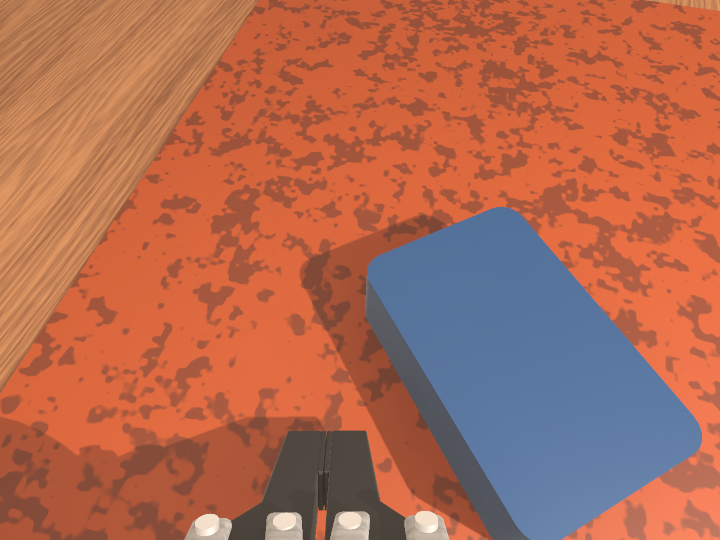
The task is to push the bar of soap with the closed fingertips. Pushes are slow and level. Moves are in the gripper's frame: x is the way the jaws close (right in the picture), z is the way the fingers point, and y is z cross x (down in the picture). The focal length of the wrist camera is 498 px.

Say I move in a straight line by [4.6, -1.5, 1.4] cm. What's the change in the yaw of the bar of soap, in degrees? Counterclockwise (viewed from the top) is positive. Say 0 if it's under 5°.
0

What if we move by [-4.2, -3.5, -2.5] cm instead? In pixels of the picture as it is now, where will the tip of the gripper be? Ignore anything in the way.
[129, 362]

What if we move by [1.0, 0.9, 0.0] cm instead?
[362, 478]

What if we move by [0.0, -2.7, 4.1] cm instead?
[331, 315]

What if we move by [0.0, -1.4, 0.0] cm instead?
[326, 400]
